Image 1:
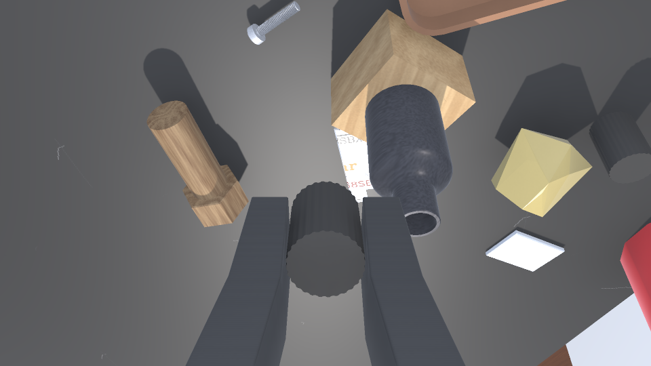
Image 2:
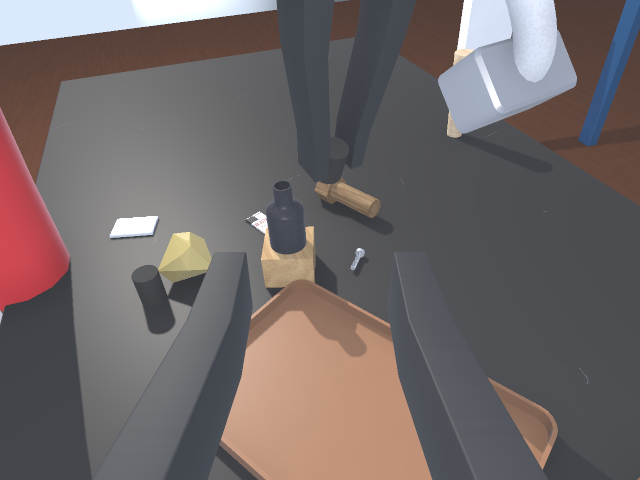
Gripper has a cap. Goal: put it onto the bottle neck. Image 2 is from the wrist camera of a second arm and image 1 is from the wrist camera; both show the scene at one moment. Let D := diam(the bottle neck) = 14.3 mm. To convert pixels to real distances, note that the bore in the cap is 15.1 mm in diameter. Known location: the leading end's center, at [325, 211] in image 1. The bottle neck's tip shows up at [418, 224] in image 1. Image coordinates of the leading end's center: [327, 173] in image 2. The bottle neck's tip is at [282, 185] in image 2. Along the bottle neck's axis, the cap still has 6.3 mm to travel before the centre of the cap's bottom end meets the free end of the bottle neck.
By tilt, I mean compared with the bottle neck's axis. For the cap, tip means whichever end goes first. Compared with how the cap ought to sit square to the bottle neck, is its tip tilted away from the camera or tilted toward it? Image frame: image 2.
Away from the camera
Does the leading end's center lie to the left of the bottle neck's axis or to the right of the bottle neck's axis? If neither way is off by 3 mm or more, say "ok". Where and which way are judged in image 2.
Right
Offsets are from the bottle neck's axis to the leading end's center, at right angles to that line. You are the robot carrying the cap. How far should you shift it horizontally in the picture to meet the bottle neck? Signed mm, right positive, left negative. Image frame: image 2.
-32.8 mm
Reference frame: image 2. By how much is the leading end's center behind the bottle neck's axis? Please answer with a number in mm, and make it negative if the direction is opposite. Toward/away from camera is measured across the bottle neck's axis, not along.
1.4
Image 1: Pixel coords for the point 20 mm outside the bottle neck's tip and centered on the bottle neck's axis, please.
[426, 279]
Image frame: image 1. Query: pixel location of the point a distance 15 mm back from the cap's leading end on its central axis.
[325, 239]
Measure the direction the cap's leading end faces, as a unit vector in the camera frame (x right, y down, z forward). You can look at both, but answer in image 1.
[-0.01, -0.44, 0.90]
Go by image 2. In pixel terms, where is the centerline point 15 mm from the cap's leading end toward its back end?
[331, 159]
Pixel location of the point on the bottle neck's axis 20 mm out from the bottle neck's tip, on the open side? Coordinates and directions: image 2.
[279, 160]
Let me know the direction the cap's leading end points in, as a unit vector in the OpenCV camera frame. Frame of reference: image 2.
[-0.16, 0.51, 0.84]
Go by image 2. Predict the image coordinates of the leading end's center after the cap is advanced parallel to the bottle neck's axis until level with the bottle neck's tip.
[327, 181]
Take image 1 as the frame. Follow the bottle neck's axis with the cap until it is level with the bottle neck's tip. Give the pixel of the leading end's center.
[325, 194]
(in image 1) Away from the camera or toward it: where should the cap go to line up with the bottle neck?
Away from it
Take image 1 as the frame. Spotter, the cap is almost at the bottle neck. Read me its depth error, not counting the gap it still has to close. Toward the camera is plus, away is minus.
+17.8 mm
